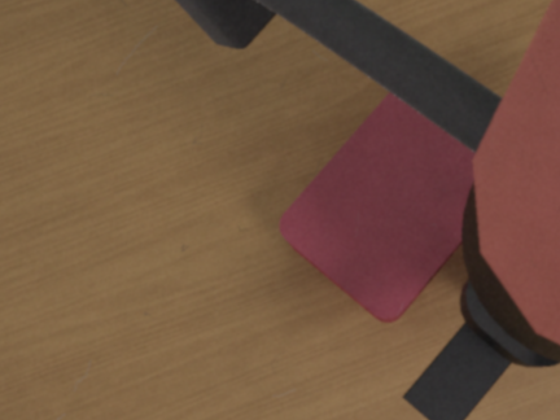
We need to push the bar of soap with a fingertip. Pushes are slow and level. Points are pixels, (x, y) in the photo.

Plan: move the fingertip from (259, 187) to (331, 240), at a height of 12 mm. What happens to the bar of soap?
It slides, and turns counterclockwise by about 20° (seen from above).
